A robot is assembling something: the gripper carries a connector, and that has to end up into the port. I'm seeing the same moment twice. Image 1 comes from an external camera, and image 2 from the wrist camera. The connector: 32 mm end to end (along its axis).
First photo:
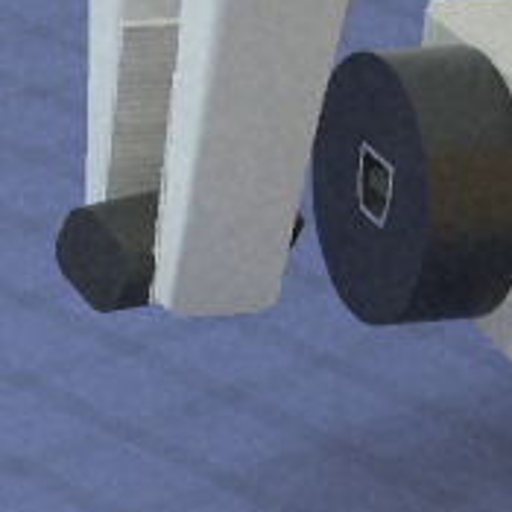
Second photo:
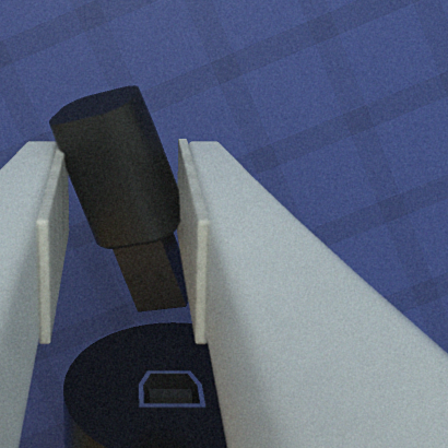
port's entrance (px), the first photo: x=374, y=186
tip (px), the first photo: x=278, y=221
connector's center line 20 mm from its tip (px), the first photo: x=164, y=245
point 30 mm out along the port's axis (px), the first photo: x=159, y=202
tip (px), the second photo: x=168, y=295
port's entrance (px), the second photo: x=170, y=388
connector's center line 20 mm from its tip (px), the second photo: x=123, y=180
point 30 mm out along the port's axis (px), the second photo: x=173, y=200
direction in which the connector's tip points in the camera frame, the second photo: [0.34, 0.91, 0.23]
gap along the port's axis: 1.3 cm
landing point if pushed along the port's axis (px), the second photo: x=167, y=373
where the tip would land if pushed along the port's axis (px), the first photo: x=371, y=214

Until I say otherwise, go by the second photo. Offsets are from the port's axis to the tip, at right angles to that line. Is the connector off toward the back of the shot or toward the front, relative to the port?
Toward the back

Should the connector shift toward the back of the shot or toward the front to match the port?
Toward the front

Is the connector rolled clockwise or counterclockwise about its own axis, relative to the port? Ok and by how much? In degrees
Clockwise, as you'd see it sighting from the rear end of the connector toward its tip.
clockwise, 21 degrees

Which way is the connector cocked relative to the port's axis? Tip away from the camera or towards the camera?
away

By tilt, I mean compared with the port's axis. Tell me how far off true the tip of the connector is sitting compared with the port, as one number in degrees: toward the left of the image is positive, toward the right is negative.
-20°

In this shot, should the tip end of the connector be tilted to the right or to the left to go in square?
It should be tilted to the left.

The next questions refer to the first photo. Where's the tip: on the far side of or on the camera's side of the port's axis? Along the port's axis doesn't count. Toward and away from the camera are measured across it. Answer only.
far side

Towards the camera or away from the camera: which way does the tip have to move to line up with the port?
towards
